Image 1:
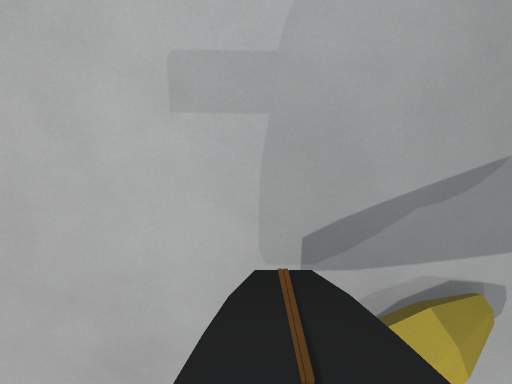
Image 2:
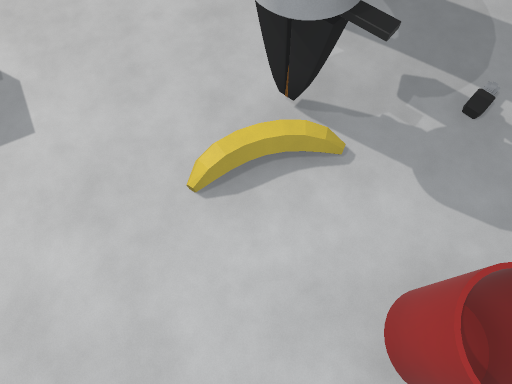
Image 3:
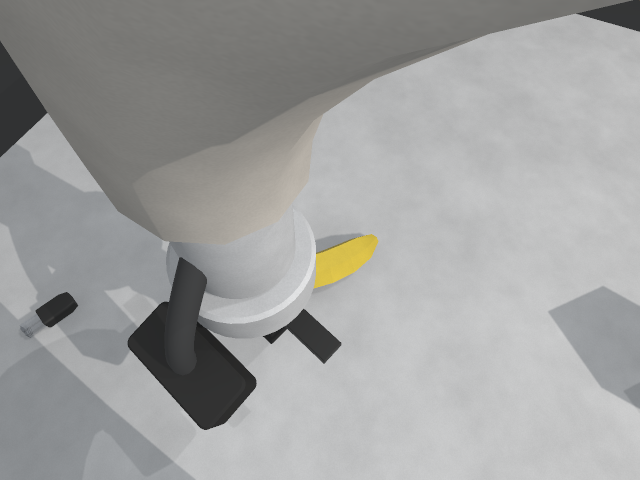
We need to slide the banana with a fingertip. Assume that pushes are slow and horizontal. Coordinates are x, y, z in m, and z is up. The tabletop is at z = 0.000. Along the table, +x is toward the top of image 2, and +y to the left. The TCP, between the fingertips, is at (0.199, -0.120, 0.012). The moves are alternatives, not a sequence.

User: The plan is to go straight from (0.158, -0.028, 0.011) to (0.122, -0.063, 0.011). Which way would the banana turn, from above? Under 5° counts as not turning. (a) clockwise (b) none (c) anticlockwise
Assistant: c

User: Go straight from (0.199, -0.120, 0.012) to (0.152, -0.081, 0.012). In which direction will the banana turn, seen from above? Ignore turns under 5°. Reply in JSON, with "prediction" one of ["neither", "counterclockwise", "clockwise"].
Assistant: {"prediction": "counterclockwise"}

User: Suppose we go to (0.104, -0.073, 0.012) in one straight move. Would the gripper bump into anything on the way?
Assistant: Yes.
